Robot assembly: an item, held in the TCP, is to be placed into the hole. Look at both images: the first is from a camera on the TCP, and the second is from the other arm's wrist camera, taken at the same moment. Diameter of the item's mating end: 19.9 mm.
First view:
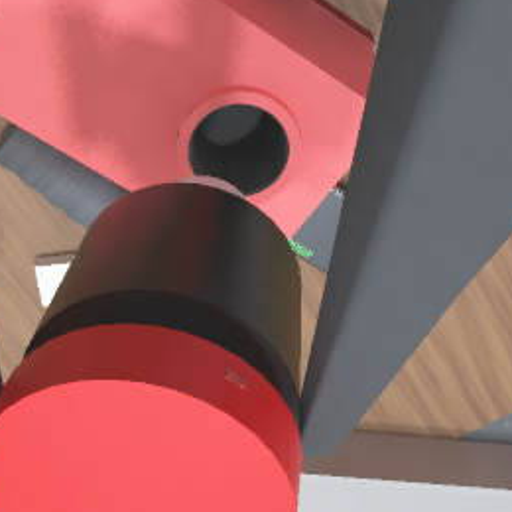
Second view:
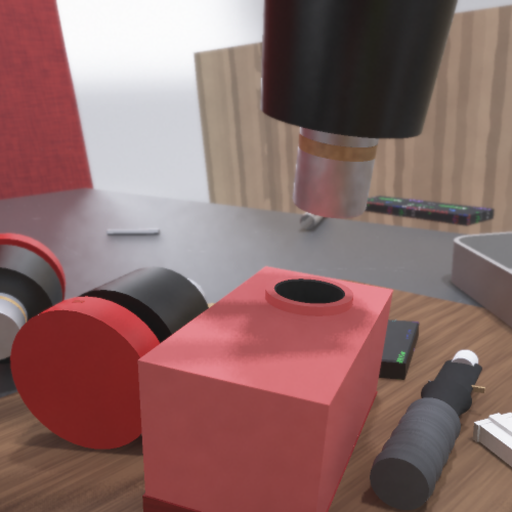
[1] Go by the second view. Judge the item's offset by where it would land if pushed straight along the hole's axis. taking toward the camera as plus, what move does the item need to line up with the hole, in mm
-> -6 mm
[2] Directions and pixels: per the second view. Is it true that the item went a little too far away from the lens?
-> No
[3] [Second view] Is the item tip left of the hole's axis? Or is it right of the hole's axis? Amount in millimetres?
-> right, 3 mm
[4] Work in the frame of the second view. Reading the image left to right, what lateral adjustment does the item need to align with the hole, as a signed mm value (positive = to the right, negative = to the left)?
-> -3 mm
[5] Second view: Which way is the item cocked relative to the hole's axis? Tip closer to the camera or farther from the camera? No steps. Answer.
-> farther
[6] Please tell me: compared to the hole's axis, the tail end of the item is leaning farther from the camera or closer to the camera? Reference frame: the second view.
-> closer
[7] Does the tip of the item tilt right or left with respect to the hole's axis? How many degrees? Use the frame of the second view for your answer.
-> left, 2°
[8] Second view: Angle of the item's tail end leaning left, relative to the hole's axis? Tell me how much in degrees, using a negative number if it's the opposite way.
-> -2
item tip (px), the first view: [203, 220]
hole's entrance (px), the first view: [238, 151]
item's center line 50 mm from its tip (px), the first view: [162, 383]
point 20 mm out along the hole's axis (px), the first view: [239, 199]
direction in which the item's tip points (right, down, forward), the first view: [0.17, -0.66, 0.73]
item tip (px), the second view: [328, 206]
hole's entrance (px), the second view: [309, 290]
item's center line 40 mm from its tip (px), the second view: [353, 35]
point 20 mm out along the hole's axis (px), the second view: [316, 223]
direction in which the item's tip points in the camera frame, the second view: [-0.12, 0.82, 0.55]
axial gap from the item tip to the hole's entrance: 27 mm
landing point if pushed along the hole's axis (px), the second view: [319, 298]
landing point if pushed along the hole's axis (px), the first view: [205, 155]
